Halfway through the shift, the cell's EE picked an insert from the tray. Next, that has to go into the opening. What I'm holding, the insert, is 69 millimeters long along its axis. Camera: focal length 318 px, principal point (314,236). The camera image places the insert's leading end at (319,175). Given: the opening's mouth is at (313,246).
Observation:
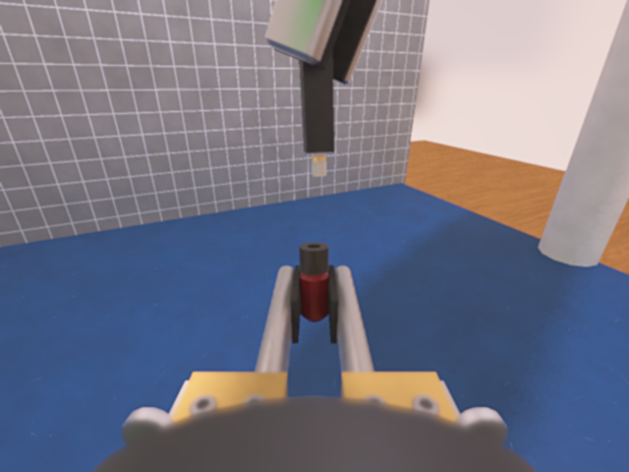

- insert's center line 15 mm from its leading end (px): (317,118)
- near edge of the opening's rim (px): (313,248)
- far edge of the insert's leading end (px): (319,174)
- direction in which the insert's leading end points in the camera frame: [0.04, 0.94, 0.33]
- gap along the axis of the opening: 20.9 mm
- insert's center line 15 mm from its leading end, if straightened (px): (319,119)
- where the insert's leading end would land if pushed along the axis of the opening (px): (319,247)
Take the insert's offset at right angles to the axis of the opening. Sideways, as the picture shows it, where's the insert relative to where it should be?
Too far right
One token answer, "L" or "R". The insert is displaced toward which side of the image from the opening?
R
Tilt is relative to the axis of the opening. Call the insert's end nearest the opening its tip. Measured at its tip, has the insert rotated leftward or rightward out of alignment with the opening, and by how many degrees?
Rightward, 1.7°
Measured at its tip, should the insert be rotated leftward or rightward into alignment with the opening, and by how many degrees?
Leftward, 1.7°
